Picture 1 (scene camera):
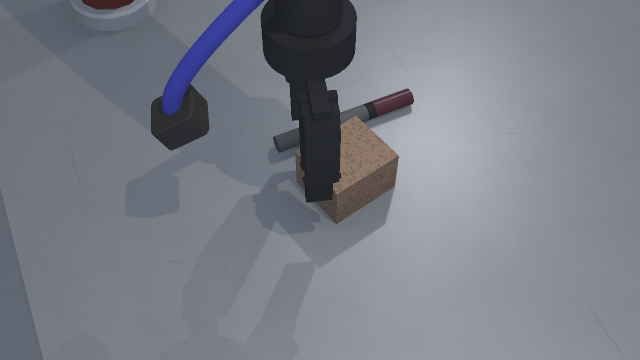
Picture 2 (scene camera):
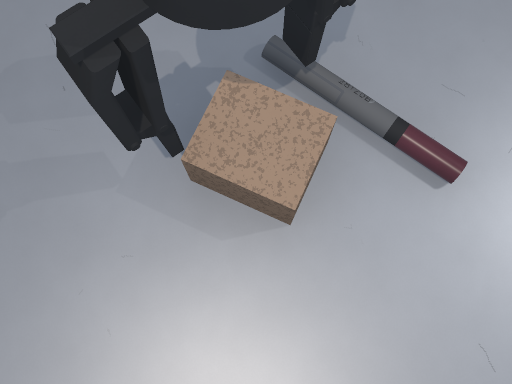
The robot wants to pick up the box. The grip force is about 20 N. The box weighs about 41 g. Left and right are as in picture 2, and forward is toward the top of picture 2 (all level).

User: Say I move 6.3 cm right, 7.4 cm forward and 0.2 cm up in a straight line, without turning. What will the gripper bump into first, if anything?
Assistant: The box
